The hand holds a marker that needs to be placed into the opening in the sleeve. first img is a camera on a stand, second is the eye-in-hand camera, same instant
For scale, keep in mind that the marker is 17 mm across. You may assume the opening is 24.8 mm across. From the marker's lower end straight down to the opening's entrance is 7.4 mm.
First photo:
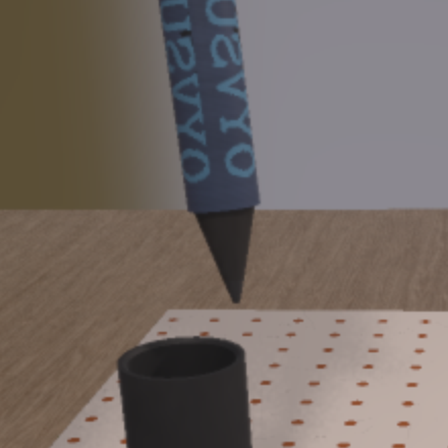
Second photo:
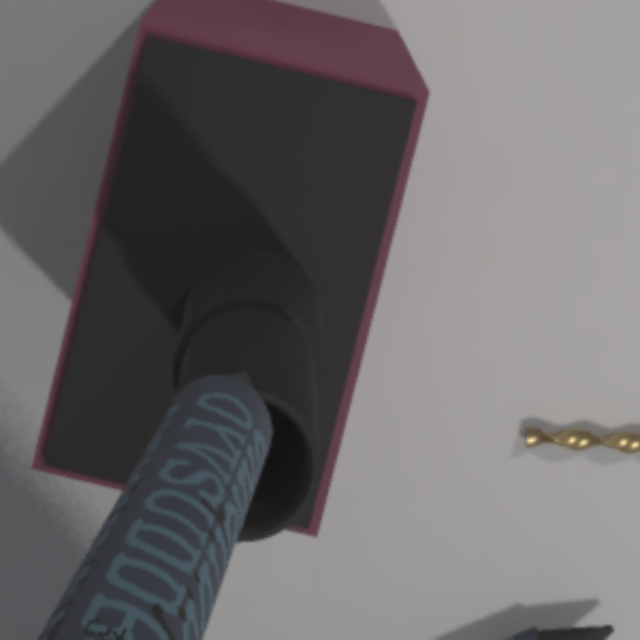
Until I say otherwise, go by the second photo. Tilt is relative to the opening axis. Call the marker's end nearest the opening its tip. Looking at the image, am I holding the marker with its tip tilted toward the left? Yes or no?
No

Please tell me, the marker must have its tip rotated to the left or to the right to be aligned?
To the left.

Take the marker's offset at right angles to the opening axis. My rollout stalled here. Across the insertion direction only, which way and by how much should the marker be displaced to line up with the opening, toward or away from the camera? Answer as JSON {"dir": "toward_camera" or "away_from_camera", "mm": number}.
{"dir": "away_from_camera", "mm": 20.1}

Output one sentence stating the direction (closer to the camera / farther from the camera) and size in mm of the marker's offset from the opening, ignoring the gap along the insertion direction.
The marker is 20.1 mm closer to the camera.

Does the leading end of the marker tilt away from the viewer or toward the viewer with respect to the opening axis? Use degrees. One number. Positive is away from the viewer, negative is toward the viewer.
3.3

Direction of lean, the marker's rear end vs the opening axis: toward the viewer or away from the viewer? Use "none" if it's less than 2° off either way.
toward
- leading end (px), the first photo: (236, 302)
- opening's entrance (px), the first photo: (181, 357)
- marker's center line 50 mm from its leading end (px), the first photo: (208, 87)
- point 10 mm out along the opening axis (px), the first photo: (177, 315)
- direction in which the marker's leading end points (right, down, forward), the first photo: [0.10, 0.96, 0.26]
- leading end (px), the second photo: (242, 376)
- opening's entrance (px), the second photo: (241, 465)
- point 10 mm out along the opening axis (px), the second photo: (239, 494)
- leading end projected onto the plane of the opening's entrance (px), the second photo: (244, 358)
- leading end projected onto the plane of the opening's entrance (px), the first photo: (238, 332)
